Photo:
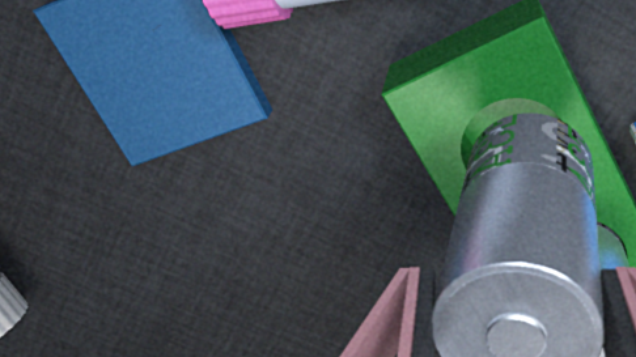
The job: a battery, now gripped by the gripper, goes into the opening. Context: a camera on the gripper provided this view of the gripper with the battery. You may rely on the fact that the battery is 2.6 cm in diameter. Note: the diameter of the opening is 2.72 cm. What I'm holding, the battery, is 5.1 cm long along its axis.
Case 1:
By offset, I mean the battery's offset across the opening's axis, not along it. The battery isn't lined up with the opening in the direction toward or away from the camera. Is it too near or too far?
Too near

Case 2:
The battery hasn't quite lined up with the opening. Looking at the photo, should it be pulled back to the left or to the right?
It should be pulled back to the left.

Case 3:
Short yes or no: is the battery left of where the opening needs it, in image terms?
No

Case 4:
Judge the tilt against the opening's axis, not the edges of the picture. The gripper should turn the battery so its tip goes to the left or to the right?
So the tip goes to the left.
